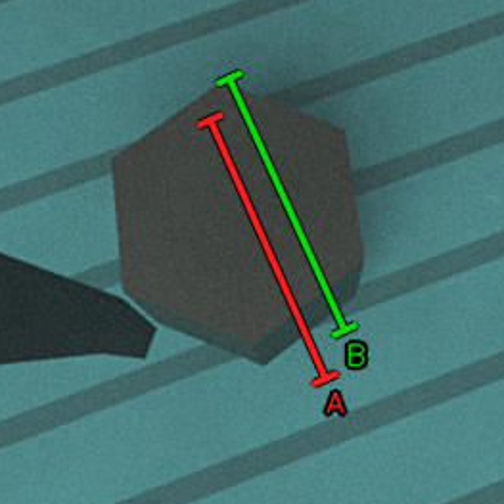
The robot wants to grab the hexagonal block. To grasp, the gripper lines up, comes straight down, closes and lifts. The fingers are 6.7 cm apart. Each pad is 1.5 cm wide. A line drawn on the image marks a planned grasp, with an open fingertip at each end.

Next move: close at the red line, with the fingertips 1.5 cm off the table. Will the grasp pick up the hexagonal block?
Yes
